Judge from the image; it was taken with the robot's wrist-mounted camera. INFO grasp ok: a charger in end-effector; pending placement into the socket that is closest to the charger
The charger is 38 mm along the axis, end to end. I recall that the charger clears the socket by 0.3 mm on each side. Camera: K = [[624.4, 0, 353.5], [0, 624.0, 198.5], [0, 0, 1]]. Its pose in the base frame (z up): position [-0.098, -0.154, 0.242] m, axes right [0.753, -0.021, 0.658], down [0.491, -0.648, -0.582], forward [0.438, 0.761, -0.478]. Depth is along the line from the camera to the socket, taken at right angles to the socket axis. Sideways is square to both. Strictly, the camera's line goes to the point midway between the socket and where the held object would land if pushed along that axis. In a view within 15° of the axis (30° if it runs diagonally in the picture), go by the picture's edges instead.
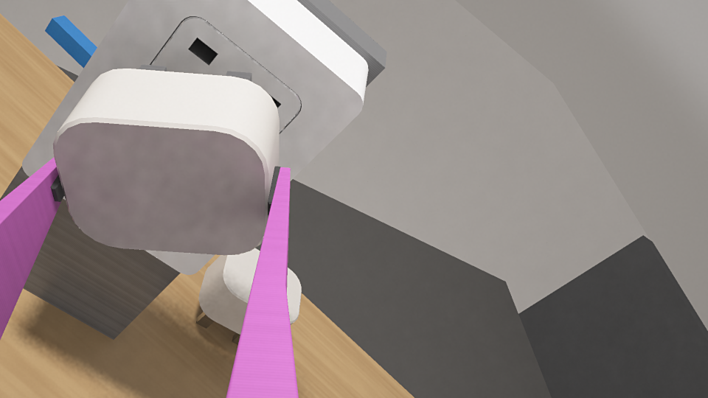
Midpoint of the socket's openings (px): [216, 99]
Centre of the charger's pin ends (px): [200, 106]
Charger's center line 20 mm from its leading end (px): [183, 147]
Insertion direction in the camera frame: [0.08, -0.58, 0.81]
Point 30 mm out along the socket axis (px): [185, 153]
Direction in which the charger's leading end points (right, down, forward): [0.02, -0.63, 0.78]
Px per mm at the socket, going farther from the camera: 3.0
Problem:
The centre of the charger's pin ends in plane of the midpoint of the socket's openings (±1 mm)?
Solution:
No
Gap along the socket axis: 10.2 mm
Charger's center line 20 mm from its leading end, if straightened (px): [177, 143]
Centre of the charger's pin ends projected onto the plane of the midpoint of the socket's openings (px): [210, 89]
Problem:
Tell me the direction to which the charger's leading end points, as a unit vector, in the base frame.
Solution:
[0.05, 1.00, 0.00]
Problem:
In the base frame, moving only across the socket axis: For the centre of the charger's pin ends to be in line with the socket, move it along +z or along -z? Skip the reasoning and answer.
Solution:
-z
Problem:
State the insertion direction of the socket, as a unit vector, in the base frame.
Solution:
[0.13, 0.99, 0.00]
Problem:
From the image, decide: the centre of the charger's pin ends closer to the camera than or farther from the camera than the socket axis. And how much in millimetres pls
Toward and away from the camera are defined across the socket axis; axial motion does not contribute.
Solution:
1.7 mm closer
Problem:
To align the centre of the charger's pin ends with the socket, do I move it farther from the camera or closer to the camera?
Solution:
Farther
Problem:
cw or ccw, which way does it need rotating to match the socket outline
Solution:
cw
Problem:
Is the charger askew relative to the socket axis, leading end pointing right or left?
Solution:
Left
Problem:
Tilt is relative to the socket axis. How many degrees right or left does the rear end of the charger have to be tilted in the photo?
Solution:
5° left.
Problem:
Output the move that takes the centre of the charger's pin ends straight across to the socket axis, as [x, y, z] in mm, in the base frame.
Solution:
[3.0, -0.4, -1.3]
